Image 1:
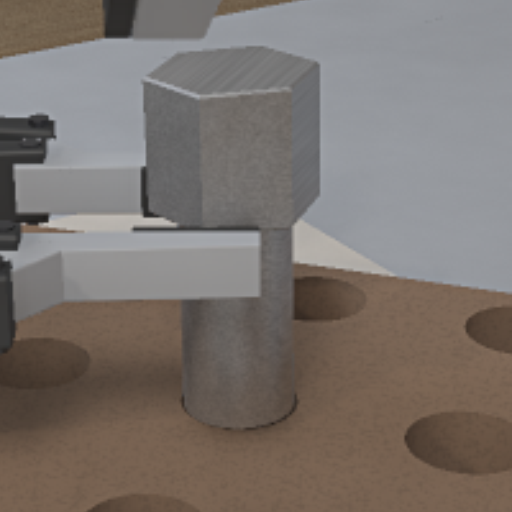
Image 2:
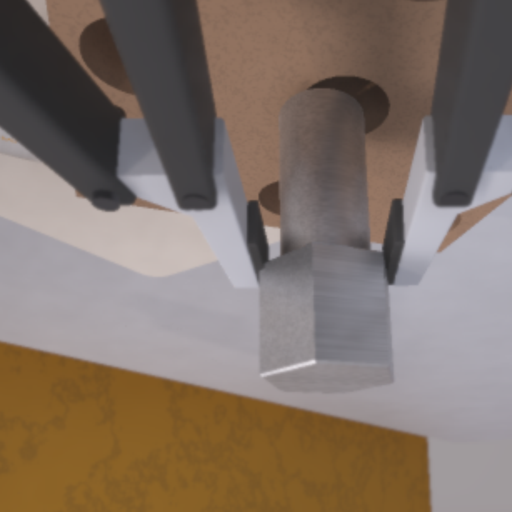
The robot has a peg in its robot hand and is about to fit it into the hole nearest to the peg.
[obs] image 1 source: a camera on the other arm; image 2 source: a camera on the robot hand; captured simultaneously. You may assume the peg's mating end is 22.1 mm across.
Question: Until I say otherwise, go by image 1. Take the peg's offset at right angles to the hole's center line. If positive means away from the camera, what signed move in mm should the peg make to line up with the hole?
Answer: +5.9 mm
